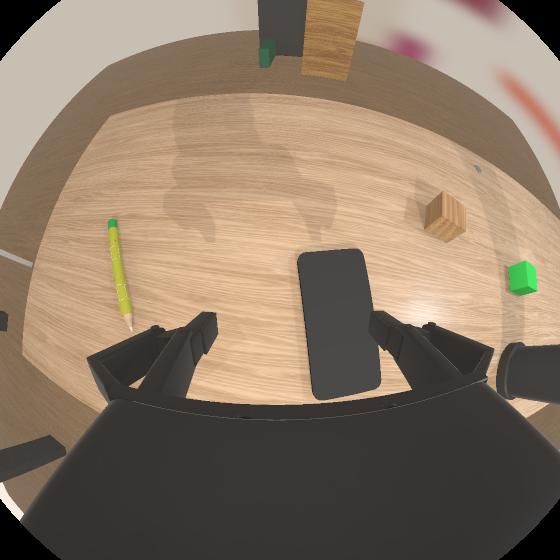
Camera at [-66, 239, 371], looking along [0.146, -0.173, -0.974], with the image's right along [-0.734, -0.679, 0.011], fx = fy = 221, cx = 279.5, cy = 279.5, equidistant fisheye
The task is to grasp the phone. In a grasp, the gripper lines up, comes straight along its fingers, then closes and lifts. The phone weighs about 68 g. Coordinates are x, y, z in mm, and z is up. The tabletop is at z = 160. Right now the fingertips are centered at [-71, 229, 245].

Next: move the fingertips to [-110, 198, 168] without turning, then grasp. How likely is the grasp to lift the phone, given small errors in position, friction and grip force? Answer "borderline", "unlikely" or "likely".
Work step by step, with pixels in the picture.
Open fingertips: [294, 330] and [384, 326]
Their height above the table: 8 mm
Way in: clear.
The fingers overlap it by 4 mm from their tips.
Width at the pads: 69 mm
Once gripped, the pads press on it about 10° from head-on.
Weight: about 68 g
Center of mass: [340, 322]
The pads can hold that.
Answer: likely

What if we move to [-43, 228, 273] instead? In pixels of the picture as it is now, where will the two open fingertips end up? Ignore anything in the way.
[167, 278] and [351, 278]

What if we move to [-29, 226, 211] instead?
[196, 283] and [313, 283]

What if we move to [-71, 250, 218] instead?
[207, 345] and [336, 345]

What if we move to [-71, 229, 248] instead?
[216, 323] and [371, 321]

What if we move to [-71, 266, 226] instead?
[189, 361] and [323, 364]

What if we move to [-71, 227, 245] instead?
[219, 321] and [370, 319]

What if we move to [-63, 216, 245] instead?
[223, 297] and [372, 297]
